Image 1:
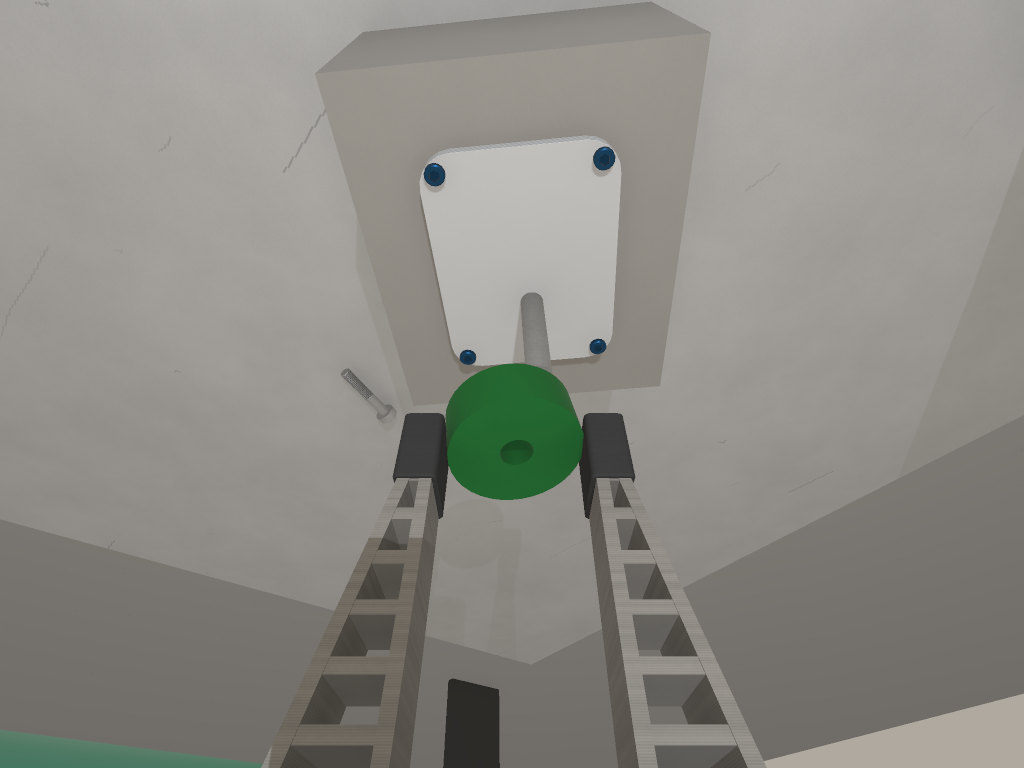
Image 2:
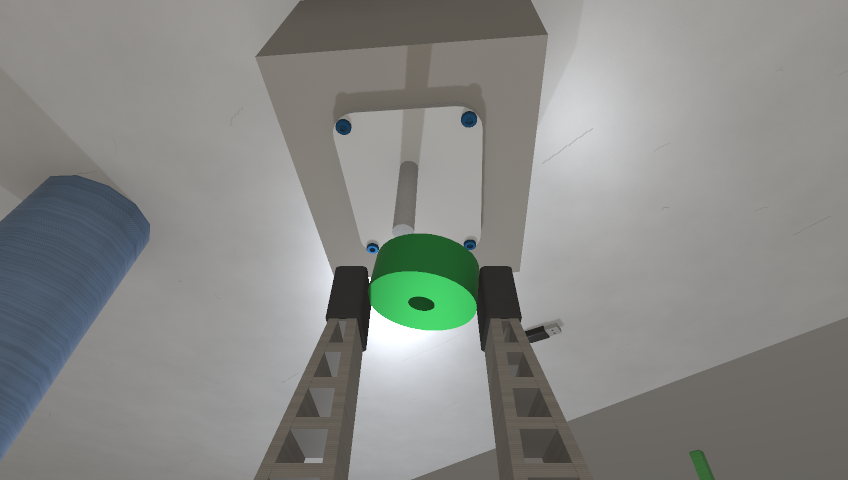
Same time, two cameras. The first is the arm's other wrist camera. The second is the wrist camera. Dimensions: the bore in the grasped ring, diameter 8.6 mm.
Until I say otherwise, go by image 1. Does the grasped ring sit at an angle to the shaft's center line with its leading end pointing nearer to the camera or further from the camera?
Further
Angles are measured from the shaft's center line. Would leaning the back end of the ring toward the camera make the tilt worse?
Yes
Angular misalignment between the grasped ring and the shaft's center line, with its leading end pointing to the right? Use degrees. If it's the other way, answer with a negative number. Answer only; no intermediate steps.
-7
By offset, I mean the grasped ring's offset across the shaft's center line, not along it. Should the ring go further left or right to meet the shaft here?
right
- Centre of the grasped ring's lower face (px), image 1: (509, 416)
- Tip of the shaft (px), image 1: (539, 375)
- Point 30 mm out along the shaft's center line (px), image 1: (546, 451)
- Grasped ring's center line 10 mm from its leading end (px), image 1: (514, 440)
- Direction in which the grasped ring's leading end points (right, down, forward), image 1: [-0.14, -0.59, 0.80]
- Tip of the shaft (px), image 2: (403, 232)
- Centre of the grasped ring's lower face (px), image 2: (427, 266)
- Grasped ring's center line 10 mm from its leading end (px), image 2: (423, 291)
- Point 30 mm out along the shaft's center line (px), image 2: (397, 297)
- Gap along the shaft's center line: 16.7 mm
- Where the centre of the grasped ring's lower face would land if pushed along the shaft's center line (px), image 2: (428, 232)
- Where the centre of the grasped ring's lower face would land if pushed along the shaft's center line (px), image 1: (507, 376)
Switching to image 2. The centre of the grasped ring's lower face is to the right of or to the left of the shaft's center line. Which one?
Right
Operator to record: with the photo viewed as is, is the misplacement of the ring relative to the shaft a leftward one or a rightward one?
Rightward
